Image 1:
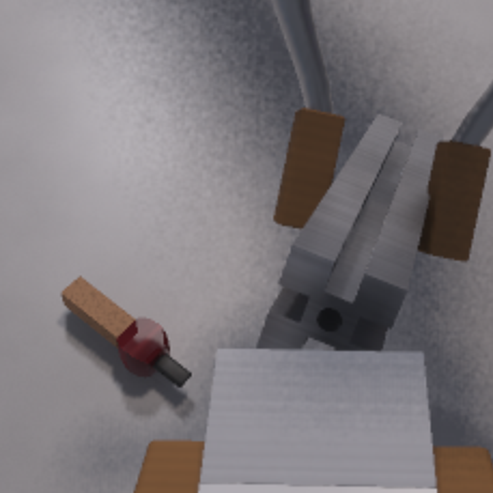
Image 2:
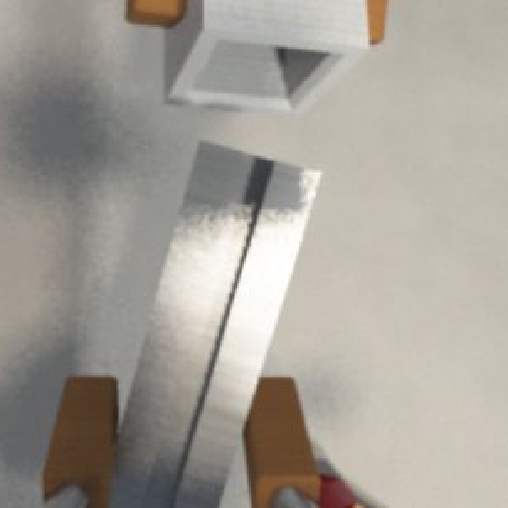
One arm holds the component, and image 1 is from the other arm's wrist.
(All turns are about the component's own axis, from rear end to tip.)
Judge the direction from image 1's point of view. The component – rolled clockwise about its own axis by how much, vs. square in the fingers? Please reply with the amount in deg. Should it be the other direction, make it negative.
4.9
